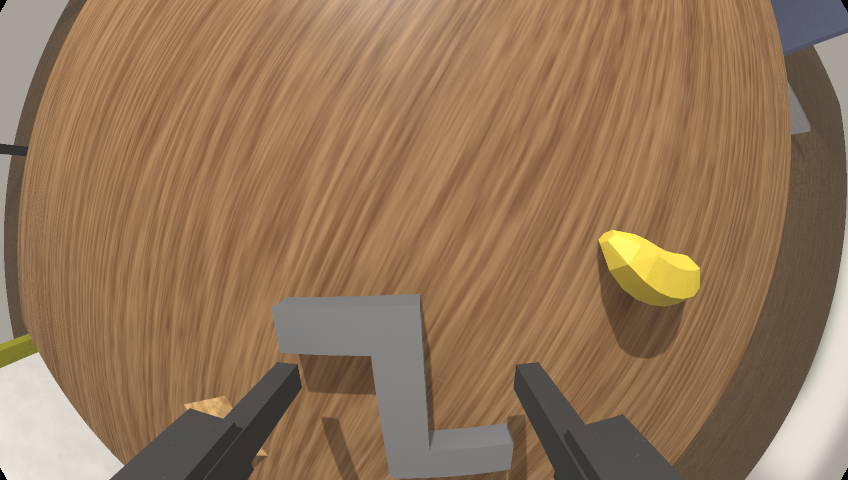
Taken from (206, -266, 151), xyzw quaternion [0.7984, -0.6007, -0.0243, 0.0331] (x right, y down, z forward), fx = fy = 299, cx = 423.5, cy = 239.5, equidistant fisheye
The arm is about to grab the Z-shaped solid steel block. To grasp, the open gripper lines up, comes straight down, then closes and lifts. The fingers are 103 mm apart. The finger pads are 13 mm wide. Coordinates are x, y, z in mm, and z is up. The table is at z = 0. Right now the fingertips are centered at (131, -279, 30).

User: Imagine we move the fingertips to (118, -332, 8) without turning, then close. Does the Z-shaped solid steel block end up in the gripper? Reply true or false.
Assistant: false
